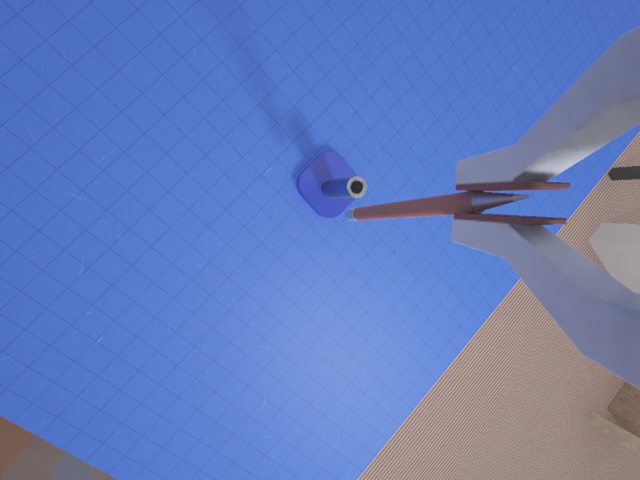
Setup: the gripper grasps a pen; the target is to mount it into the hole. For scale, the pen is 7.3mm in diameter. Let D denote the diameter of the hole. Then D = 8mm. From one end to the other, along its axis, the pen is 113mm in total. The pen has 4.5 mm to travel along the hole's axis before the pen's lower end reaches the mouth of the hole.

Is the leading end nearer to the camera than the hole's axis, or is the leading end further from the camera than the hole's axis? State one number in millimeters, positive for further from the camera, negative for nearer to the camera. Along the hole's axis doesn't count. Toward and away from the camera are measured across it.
-6.1
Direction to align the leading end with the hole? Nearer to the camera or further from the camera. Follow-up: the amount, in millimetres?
Further, 6.1 mm
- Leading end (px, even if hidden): (350, 214)
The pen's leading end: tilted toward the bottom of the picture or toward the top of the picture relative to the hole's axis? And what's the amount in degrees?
Down, 5°
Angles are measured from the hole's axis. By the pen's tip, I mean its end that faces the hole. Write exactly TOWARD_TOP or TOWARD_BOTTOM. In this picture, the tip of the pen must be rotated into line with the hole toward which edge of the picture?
TOWARD_TOP
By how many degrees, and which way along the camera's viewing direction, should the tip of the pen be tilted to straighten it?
2° away from the camera
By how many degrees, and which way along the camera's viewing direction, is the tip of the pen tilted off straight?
2° toward the camera
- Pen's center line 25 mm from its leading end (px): (370, 212)
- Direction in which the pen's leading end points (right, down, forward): [-0.34, -0.03, 0.94]
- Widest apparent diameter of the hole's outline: 14 px
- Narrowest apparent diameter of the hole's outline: 12 px
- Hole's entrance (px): (357, 187)
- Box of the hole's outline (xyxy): [351, 180, 363, 193]
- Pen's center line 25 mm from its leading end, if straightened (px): (369, 217)
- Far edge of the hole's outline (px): (363, 187)
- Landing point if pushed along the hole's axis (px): (347, 214)
